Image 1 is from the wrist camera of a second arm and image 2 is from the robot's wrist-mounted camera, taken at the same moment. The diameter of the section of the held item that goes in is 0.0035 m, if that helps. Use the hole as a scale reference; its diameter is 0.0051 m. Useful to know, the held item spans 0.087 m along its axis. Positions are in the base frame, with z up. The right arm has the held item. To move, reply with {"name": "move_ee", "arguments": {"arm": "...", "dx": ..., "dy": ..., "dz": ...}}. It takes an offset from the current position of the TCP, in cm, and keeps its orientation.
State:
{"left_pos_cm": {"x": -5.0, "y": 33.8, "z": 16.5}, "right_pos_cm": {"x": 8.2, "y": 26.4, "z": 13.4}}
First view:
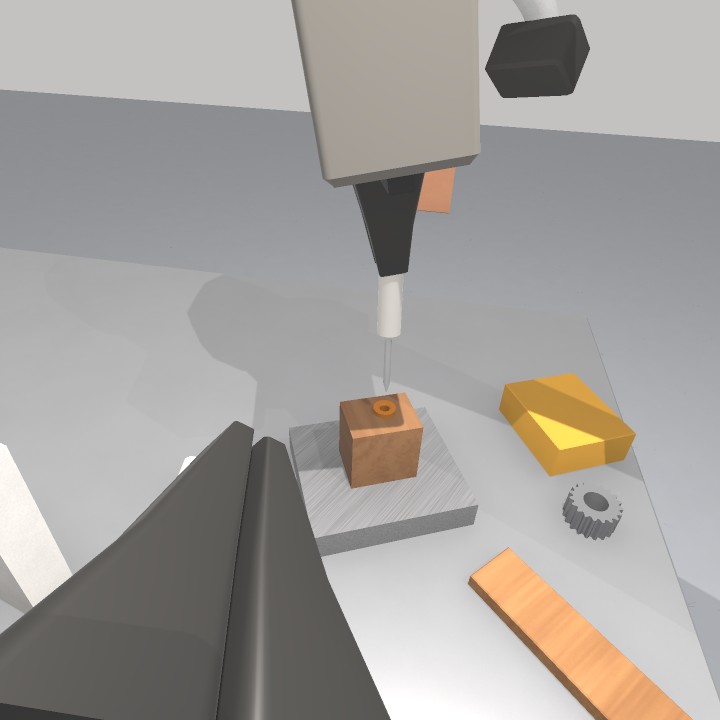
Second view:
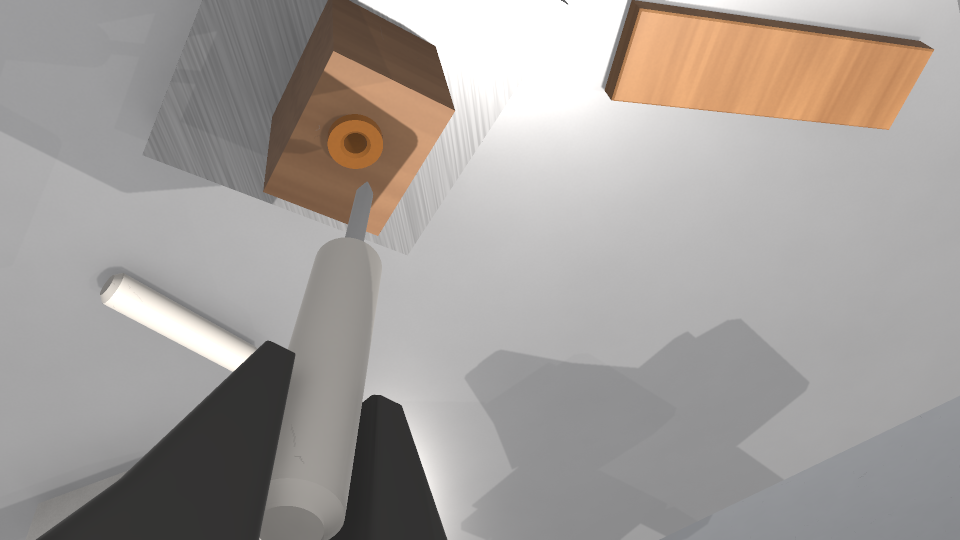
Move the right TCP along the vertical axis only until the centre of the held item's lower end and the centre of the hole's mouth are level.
{"name": "move_ee", "arguments": {"arm": "right", "dx": 0.0, "dy": 0.0, "dz": -1.3}}
